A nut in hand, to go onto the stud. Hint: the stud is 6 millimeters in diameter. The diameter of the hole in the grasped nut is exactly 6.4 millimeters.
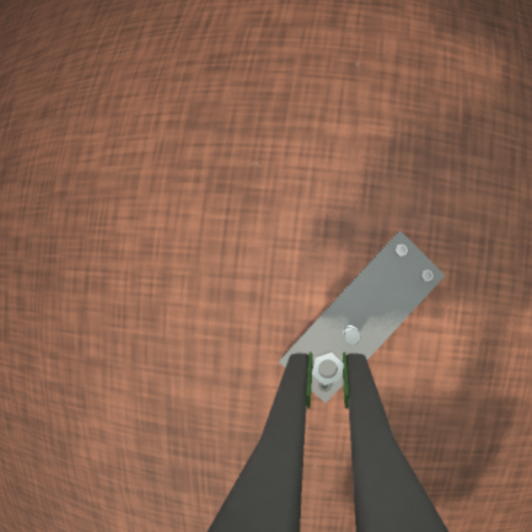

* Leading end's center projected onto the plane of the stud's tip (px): (327, 360)
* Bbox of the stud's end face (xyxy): [344, 329, 360, 344]
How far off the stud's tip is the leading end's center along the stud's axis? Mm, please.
Unclear from nearly end-on: roughly 4 to 18 mm. A look from the side would help.
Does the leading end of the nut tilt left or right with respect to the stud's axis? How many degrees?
2.8° left
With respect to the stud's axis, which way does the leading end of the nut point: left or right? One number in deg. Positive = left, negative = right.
2.8
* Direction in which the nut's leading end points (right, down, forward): [-0.08, -0.05, 1.00]
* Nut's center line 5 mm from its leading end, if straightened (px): (327, 370)
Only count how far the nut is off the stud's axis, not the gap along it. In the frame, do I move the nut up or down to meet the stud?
up
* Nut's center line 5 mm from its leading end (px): (327, 369)
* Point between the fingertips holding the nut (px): (327, 358)
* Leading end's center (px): (327, 366)
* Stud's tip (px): (352, 337)
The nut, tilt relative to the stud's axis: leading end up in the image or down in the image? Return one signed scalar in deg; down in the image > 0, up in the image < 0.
3.6
